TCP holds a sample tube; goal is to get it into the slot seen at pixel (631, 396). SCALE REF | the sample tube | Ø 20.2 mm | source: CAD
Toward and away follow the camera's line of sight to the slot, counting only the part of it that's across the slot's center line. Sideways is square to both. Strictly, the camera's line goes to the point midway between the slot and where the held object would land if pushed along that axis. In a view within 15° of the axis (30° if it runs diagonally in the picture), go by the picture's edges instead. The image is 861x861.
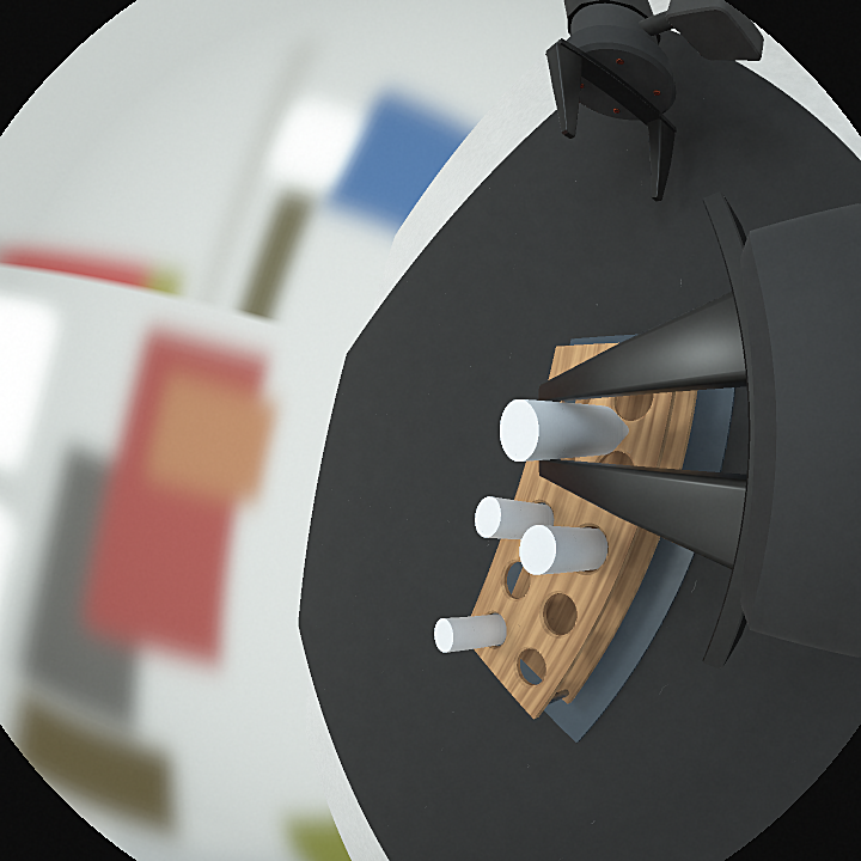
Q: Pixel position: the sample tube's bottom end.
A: (624, 430)
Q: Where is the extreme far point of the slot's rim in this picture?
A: (615, 388)
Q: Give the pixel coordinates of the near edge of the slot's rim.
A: (649, 406)
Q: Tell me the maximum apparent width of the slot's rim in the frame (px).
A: 47 px
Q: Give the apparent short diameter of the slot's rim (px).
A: 38 px
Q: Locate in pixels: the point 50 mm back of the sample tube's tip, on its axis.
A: (548, 430)
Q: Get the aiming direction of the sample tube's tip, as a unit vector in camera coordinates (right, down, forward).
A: [0.92, 0.00, 0.40]
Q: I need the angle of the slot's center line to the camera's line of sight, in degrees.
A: 34 degrees
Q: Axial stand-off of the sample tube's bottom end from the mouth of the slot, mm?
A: 3 mm
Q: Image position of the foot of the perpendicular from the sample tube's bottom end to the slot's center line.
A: (628, 394)
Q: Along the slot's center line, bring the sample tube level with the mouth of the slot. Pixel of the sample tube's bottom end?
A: (627, 432)
